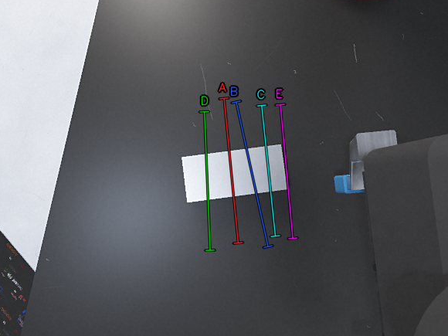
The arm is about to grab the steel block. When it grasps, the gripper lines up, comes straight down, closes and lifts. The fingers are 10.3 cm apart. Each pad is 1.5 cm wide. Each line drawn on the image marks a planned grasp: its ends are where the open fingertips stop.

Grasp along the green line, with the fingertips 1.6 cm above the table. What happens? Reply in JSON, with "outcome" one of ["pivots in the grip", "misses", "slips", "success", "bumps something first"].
{"outcome": "success"}
